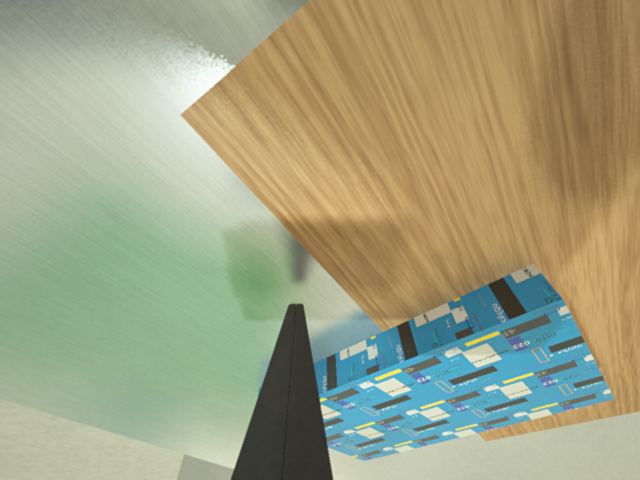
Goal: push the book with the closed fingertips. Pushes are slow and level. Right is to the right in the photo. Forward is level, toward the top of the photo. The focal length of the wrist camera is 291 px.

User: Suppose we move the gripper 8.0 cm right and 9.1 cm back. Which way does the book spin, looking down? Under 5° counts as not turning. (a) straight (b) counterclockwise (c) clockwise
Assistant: a
